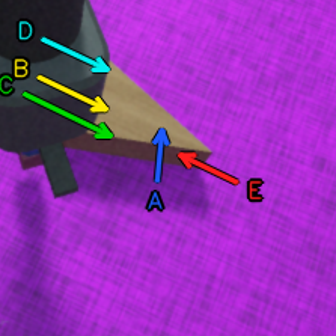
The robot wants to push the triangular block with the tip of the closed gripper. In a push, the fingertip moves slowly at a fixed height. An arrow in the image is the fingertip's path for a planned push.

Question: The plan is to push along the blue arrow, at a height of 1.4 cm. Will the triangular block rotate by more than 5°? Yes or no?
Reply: Yes
